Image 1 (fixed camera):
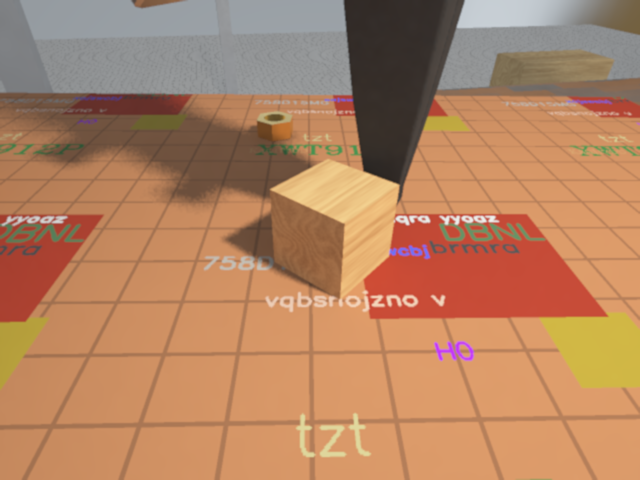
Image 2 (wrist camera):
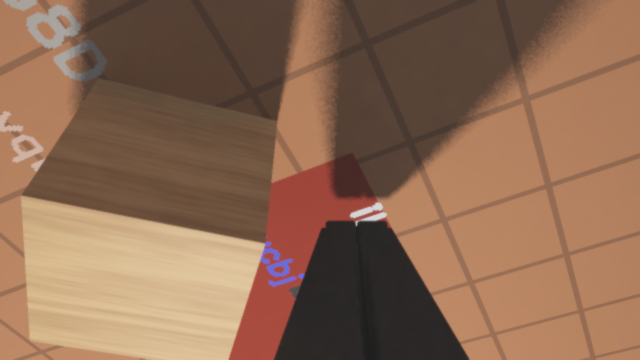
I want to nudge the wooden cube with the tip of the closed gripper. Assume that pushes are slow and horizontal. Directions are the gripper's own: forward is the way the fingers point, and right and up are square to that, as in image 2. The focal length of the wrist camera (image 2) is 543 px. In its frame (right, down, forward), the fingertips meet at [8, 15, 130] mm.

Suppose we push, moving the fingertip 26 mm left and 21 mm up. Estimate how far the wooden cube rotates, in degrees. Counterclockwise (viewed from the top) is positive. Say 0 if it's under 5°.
24
